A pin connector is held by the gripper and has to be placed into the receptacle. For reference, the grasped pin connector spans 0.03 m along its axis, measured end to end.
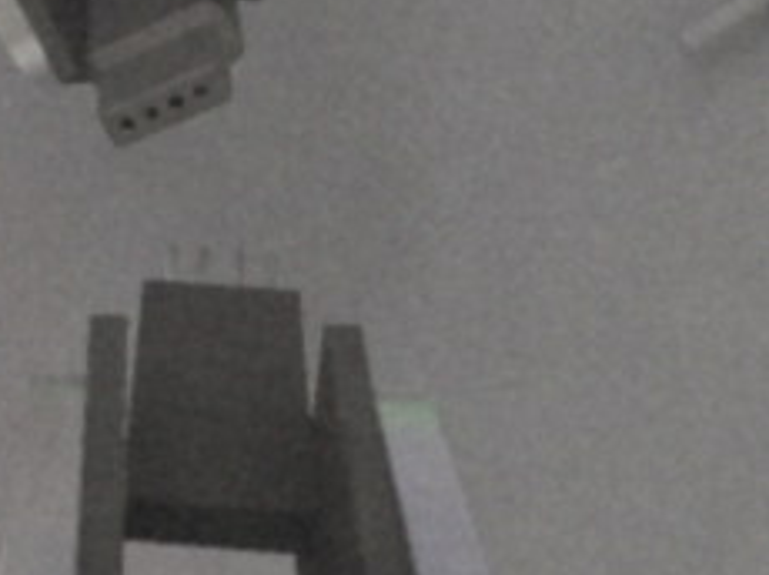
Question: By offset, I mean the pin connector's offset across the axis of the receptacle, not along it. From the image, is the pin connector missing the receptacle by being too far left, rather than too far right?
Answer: No
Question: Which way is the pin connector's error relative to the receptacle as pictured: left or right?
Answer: Right
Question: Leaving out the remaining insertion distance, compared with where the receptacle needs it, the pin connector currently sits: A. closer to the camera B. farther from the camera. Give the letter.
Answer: A
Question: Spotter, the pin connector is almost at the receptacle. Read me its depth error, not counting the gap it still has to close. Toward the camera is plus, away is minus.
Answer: +1.9 mm
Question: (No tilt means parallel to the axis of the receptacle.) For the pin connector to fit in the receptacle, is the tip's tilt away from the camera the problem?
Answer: Yes
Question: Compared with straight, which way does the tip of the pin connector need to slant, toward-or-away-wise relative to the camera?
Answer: Toward the camera
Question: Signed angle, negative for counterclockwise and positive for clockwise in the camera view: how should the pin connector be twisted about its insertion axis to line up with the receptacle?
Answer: -30.1°
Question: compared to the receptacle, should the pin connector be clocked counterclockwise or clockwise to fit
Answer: counterclockwise
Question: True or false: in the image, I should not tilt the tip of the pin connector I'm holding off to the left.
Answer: False
